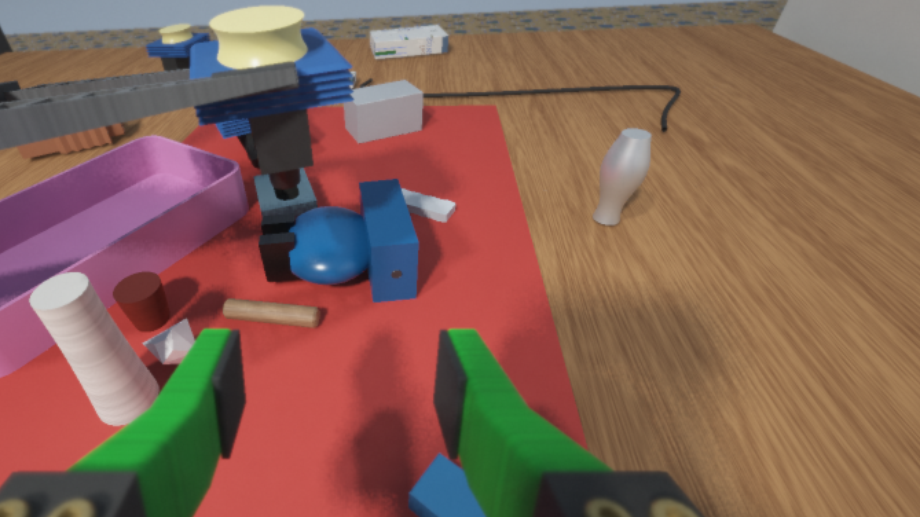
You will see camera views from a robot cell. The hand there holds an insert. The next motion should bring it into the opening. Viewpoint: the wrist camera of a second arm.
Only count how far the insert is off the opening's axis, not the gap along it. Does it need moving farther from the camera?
Yes.
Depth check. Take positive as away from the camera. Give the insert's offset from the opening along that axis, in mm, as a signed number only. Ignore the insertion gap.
-86.7
